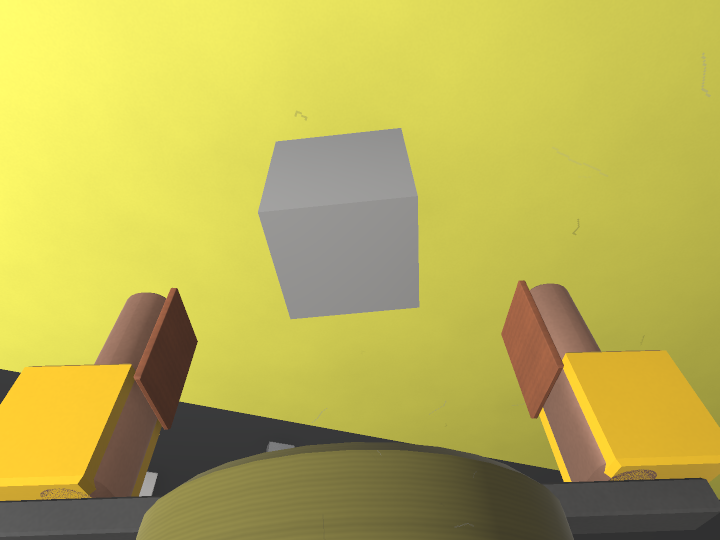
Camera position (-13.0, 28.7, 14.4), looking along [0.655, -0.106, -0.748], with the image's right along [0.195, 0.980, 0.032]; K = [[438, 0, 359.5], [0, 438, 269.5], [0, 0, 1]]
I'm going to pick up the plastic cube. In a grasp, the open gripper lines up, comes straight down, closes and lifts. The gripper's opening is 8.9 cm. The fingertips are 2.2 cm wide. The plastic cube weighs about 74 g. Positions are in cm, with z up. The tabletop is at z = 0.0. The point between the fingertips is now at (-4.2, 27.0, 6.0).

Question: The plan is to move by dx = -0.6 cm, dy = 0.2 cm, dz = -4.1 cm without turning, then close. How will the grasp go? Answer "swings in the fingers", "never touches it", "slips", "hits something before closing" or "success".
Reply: success
